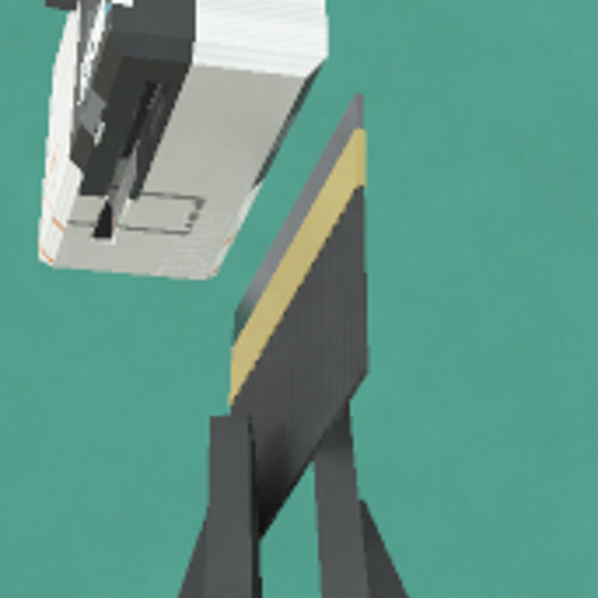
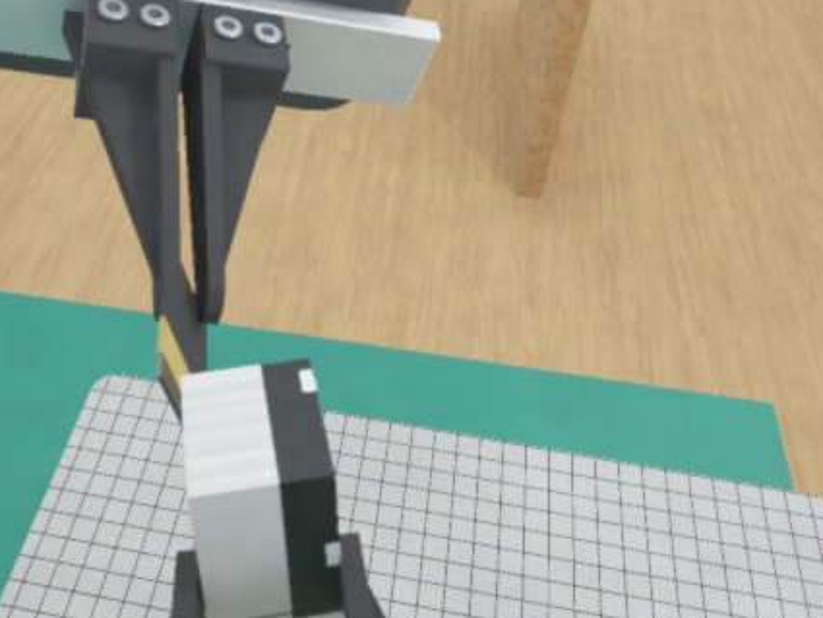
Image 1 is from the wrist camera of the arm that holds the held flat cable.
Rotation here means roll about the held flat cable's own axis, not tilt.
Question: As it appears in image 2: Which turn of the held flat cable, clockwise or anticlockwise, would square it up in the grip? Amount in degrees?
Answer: 25° clockwise

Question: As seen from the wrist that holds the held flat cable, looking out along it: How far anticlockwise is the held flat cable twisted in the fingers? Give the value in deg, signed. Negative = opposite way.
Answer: -25

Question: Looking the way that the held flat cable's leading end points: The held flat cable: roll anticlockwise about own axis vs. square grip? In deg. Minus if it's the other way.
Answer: -25

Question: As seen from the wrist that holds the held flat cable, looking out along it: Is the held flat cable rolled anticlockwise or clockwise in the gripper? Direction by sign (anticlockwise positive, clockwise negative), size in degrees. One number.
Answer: -25
